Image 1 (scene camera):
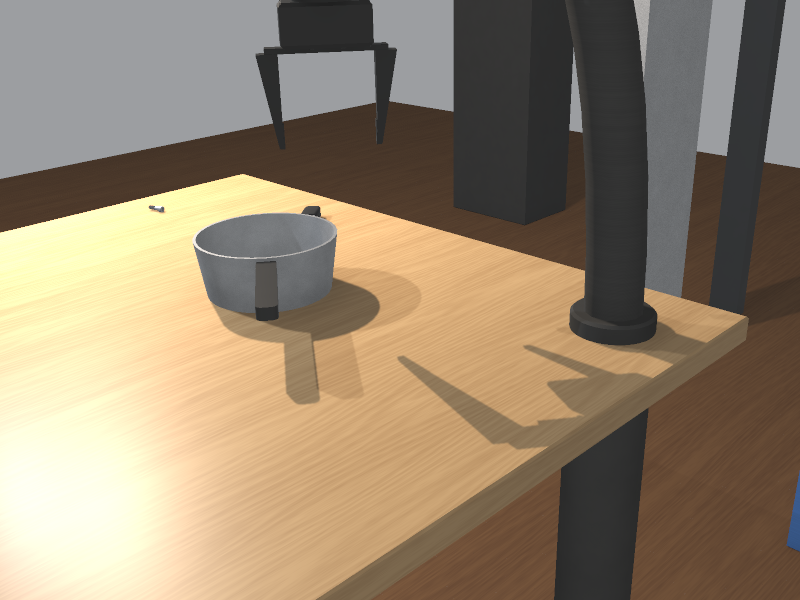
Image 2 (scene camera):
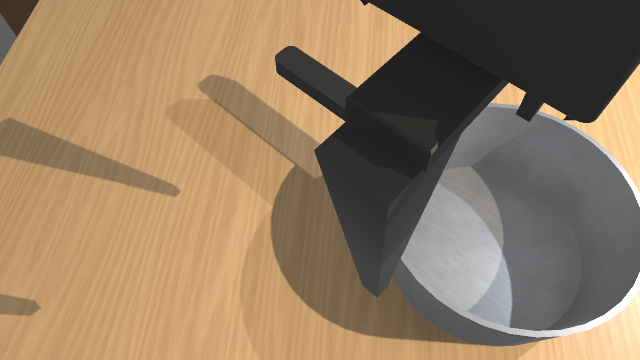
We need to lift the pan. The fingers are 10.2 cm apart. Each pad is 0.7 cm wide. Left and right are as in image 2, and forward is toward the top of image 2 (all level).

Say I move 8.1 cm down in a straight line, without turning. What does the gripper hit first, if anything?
Nothing
